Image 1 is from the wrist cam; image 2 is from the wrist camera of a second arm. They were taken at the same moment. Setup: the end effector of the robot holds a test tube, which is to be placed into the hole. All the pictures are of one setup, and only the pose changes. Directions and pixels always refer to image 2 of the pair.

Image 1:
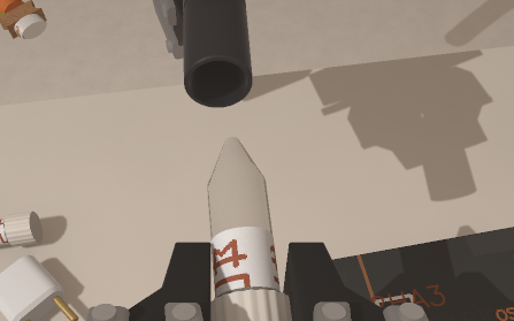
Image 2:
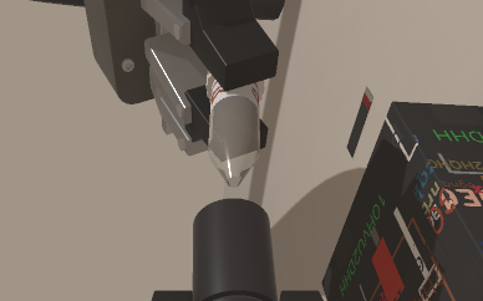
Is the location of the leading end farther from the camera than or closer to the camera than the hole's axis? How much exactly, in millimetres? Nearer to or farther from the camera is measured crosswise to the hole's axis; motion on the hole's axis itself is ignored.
Farther, 3 mm
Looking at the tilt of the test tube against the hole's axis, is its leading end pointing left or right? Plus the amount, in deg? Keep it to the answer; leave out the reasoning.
Left, 3°
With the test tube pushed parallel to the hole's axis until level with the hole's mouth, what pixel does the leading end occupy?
[236, 233]
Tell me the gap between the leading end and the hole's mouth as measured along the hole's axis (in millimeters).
19 mm

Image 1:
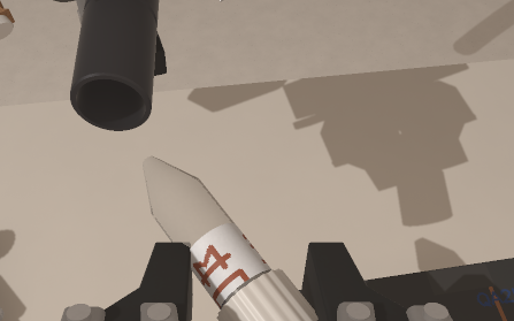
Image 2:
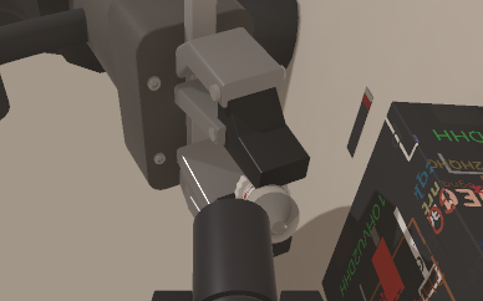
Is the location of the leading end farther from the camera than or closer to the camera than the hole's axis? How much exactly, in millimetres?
Farther, 10 mm
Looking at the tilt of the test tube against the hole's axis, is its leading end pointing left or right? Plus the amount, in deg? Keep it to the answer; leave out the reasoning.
Right, 4°
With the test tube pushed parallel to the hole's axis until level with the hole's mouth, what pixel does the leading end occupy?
[281, 245]
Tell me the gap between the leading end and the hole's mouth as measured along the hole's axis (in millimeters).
6 mm

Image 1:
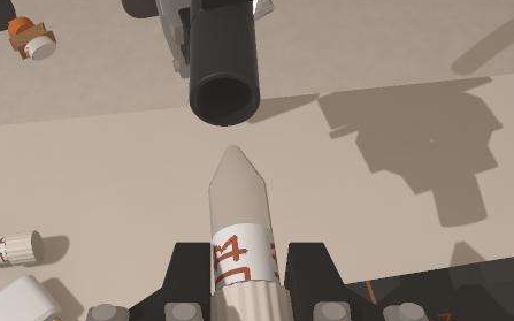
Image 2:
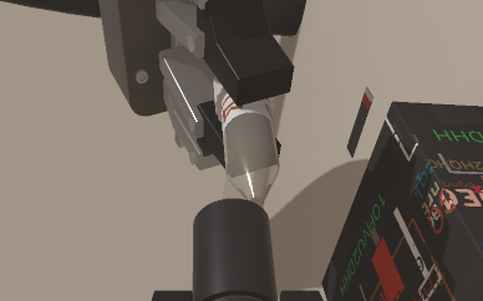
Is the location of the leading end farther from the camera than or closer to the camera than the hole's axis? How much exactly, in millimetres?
Farther, 3 mm
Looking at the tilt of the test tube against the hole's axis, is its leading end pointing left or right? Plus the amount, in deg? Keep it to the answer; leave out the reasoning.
Right, 1°
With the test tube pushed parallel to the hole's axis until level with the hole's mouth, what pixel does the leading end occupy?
[259, 231]
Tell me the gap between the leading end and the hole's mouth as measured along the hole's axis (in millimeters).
10 mm

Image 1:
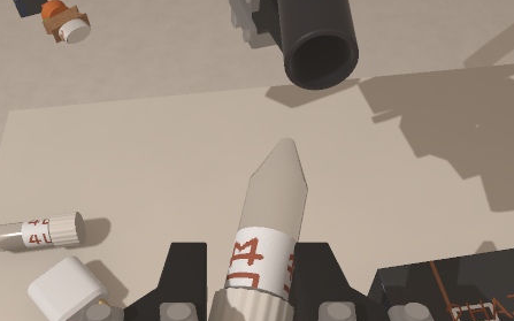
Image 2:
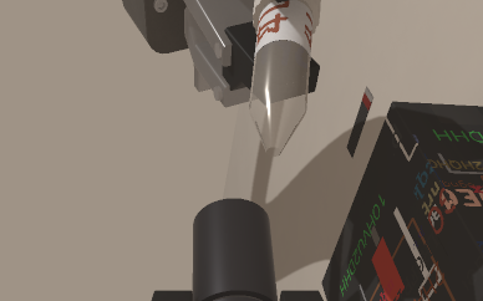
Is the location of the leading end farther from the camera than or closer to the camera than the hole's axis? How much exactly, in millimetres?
Closer, 7 mm
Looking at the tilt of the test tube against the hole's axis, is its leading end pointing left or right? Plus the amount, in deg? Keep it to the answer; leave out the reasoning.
Left, 9°
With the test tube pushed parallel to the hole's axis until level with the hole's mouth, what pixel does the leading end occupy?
[279, 200]
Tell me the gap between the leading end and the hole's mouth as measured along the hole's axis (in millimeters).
17 mm

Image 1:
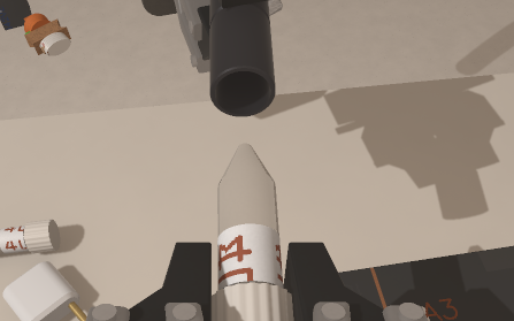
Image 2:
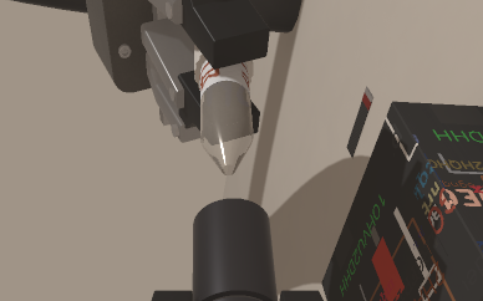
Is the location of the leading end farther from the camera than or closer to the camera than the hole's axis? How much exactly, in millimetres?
0 mm
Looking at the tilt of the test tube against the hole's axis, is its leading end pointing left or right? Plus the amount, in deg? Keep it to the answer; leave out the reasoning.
0°
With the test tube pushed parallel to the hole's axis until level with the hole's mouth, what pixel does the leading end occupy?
[231, 225]
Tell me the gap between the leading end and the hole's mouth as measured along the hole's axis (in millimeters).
20 mm

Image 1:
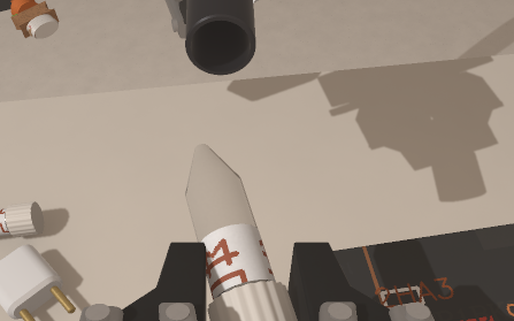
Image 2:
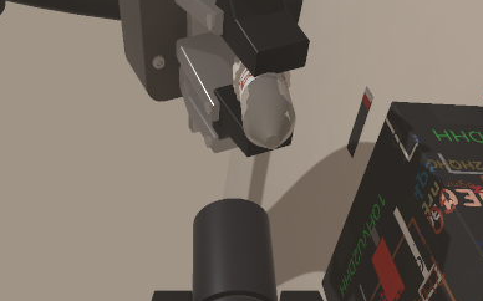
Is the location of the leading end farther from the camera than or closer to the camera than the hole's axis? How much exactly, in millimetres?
Closer, 3 mm
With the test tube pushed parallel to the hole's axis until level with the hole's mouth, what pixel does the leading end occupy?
[280, 210]
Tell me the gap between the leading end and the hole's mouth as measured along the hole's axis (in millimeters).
25 mm
